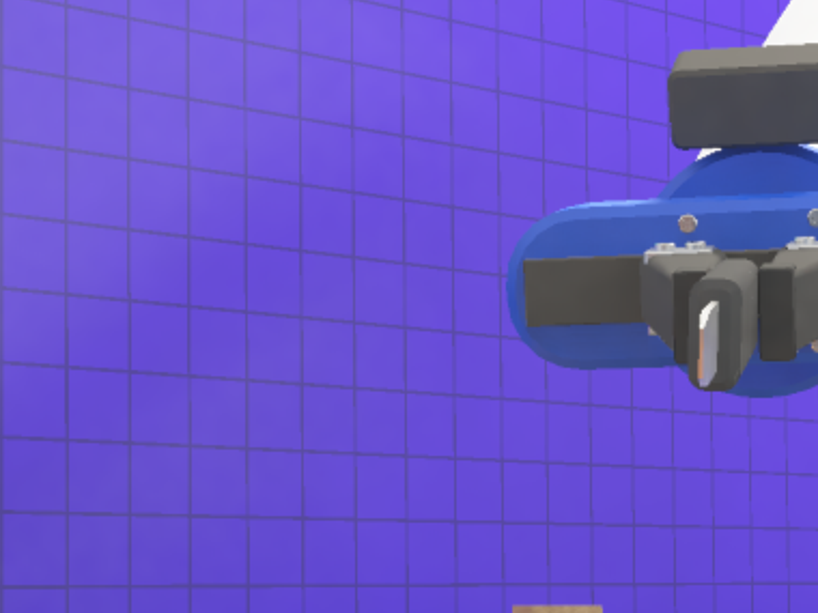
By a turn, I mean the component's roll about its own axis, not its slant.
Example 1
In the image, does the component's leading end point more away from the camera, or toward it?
Toward
